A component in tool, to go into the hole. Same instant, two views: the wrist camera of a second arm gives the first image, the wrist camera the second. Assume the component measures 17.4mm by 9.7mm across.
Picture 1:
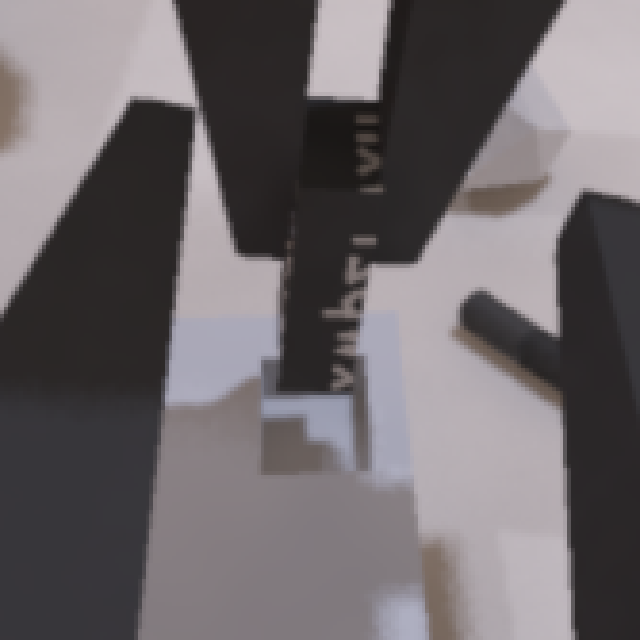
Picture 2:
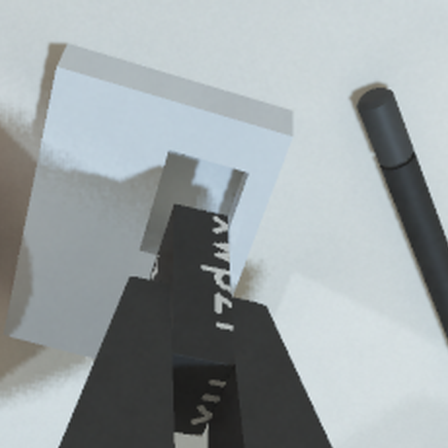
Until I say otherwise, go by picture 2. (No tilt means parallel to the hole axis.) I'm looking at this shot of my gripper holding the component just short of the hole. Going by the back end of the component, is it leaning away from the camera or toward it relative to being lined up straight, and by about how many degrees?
Away from the camera, 6°

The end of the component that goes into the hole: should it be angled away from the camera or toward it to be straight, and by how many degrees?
Away from the camera, 6°

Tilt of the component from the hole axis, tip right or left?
Left

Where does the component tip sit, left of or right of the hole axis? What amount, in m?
Right, 0.0001 m

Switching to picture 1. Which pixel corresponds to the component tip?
(312, 345)

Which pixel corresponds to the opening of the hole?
(314, 412)

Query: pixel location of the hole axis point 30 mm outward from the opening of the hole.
(310, 247)

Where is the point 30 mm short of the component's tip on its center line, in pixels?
(334, 181)

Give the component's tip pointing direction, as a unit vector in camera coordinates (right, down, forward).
[-0.13, 0.74, 0.66]

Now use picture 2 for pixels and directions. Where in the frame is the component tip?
(187, 246)

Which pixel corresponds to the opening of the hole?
(192, 212)

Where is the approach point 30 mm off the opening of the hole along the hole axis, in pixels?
(178, 306)

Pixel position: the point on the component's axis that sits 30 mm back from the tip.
(187, 366)

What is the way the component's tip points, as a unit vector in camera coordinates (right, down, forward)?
[-0.01, -0.70, 0.72]

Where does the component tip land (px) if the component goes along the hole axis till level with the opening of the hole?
(193, 210)

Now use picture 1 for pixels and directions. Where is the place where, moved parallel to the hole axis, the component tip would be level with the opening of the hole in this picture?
(314, 410)

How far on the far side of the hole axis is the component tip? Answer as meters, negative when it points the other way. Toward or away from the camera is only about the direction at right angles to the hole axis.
0.0005
